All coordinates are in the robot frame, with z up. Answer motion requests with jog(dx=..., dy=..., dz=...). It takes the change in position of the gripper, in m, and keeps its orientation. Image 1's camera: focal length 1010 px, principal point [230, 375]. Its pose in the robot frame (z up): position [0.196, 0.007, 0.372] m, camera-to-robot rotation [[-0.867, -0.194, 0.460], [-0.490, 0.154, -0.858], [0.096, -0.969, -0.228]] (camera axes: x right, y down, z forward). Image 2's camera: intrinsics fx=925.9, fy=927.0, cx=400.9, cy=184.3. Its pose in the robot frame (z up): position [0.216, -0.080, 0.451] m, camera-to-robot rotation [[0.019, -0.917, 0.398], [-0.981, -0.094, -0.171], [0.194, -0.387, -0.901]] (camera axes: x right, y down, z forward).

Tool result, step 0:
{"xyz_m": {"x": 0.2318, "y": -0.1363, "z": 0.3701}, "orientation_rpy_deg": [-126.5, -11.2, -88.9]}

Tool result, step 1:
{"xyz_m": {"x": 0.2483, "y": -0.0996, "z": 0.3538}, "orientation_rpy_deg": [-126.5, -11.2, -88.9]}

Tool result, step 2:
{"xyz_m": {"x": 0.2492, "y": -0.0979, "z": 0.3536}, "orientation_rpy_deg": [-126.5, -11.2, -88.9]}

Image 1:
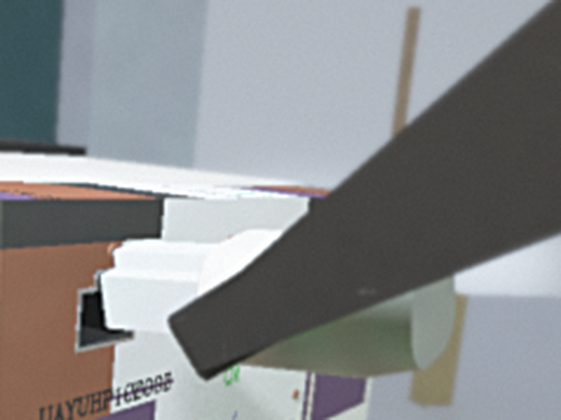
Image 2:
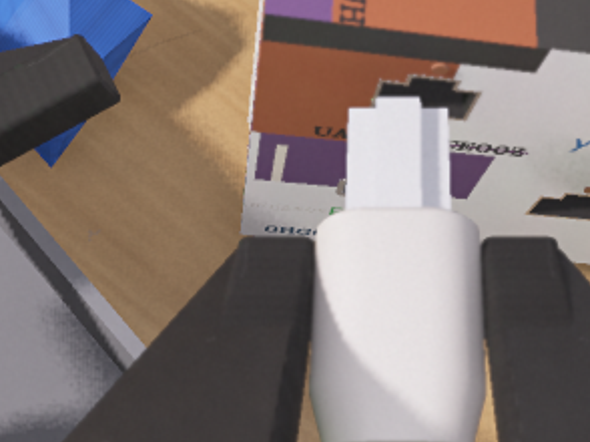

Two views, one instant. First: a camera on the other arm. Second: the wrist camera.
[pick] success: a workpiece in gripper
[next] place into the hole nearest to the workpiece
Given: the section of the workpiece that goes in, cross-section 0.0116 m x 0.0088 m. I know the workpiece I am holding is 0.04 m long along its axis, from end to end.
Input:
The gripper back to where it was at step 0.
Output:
jog(dx=-0.0174, dy=-0.0384, dz=0.0165)

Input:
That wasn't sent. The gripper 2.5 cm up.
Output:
jog(dx=0.0000, dy=0.0000, dz=0.0250)
